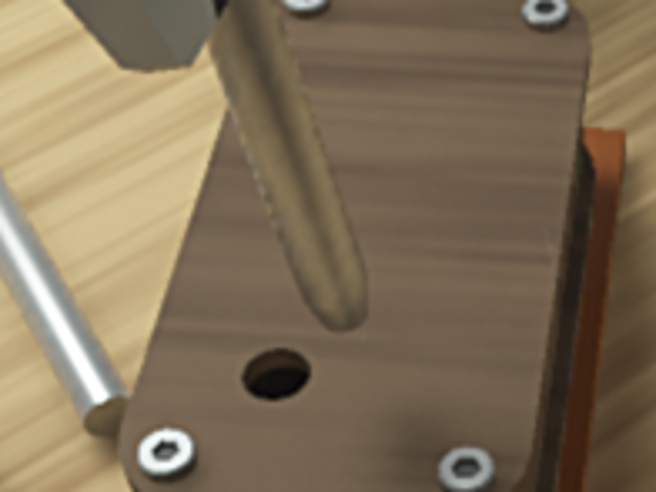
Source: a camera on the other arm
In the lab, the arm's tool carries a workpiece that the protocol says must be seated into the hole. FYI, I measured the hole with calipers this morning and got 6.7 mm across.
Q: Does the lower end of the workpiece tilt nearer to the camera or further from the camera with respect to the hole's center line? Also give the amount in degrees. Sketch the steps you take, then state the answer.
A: If it were straight, the workpiece would be seen about 43° from end-on
It's seen about 55° from end-on
Its top leans 55 - 43 = 12° further from the camera, so its lower end points nearer to the camera
So: 12° nearer

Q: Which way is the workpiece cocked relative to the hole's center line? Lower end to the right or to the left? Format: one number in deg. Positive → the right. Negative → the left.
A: 5

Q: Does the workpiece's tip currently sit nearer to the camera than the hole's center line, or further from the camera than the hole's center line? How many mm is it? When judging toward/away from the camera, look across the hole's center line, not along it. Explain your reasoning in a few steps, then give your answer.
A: Lower end at (346, 318), hole at (276, 374)
Gap along the axis ≈ 9.3 mm
Pushed straight in, it lands at (360, 383)
Its miss has a component of 26.9 px nearer to the camera
Scale that way ≈ 7.86 px/mm
Offset = 26.9 / 7.86 = 3.4 mm
So: 3.4 mm nearer

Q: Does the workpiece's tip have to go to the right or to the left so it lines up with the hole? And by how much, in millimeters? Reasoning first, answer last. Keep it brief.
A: Lower end at (346, 318), hole at (276, 374)
Gap along the axis ≈ 9.3 mm
Pushed straight in, it lands at (360, 383)
Its miss has a component of 79.2 px to the right
Scale that way ≈ 10.58 px/mm
Offset = 79.2 / 10.58 = 7.5 mm
So: 7.5 mm left
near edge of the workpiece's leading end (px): (349, 331)
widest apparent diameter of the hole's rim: 71 px
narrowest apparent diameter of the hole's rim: 52 px
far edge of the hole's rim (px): (270, 349)
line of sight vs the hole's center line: 42°
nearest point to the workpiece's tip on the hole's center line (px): (258, 309)
